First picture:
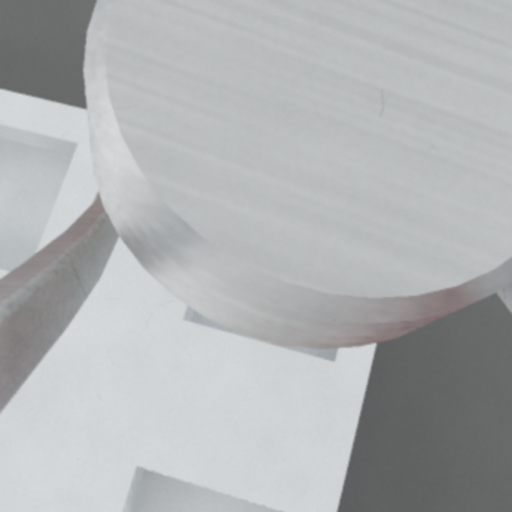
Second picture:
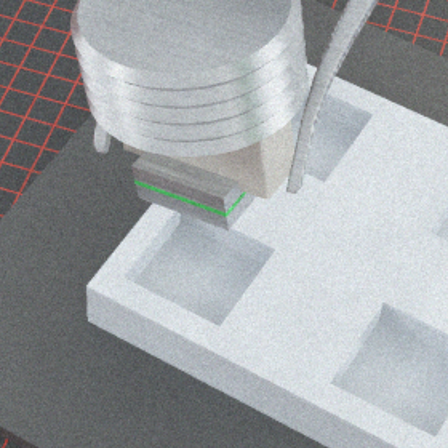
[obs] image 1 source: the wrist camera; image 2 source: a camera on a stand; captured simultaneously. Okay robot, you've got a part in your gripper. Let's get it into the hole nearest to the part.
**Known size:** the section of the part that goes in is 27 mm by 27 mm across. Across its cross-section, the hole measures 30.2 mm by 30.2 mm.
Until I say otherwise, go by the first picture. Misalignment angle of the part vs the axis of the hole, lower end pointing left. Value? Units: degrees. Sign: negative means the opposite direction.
11
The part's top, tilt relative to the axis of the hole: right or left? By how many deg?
Right, 11 degrees
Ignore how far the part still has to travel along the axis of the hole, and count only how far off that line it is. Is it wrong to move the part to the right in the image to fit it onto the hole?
No
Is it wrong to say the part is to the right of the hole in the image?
Yes
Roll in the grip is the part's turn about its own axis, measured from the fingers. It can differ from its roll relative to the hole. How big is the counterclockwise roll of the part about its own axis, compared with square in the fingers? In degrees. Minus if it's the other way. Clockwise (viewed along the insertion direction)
-19
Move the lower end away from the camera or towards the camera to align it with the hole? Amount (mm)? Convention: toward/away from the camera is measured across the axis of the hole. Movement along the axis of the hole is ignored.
Away, 1.3 mm
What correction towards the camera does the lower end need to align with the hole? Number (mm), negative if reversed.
-1.3
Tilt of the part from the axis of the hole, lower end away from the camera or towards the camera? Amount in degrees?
Away, 5 degrees
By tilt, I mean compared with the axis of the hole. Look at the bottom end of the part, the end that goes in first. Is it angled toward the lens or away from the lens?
away
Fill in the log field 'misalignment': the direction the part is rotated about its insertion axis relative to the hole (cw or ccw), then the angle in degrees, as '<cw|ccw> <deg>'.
cw 2
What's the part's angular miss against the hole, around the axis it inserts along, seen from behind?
2 degrees clockwise
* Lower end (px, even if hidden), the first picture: [264, 217]
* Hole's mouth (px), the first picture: [278, 266]
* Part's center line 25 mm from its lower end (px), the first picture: [293, 167]
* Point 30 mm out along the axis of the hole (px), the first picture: [274, 214]
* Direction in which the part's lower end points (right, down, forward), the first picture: [-0.12, 0.30, 0.95]
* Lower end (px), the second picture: [212, 182]
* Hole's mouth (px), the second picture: [199, 263]
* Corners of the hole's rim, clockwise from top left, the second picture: [181, 202], [275, 249], [219, 326], [122, 276]
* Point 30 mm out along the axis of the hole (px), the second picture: [204, 191]
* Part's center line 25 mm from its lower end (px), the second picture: [199, 106]
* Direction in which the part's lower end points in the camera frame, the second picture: [0.15, 0.63, 0.76]
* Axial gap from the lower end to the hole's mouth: 32.6 mm
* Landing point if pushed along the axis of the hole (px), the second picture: [206, 260]
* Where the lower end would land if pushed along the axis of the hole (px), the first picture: [270, 273]
